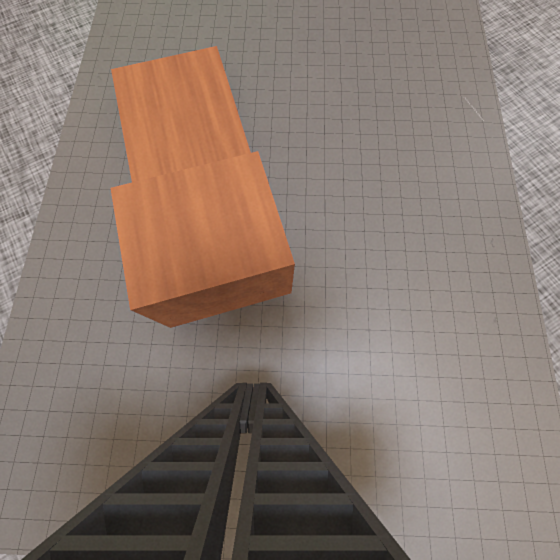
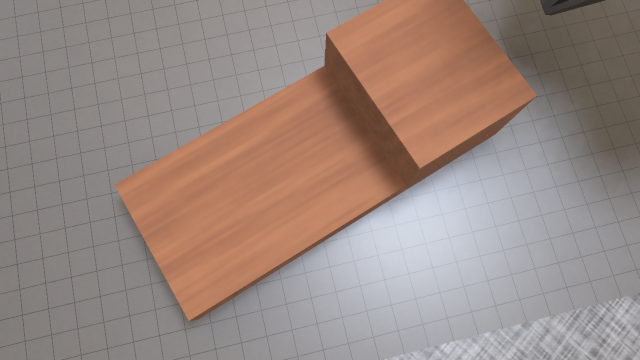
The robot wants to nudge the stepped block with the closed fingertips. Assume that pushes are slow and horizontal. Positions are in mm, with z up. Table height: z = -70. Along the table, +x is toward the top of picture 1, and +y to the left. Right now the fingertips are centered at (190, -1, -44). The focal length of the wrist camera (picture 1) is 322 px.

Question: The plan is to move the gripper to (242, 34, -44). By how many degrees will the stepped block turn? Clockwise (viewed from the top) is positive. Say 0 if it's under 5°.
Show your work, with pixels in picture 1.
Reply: The push goes from (253, 388) to (170, 252).
In picture 1, it goes mostly up.
The center of mass is at (199, 194). Projected to the push's height, it's at (192, 180).
The push's line passes left of the center of mass.
Pushing up, left of the center of mass, turns it clockwise.
Answer: 11
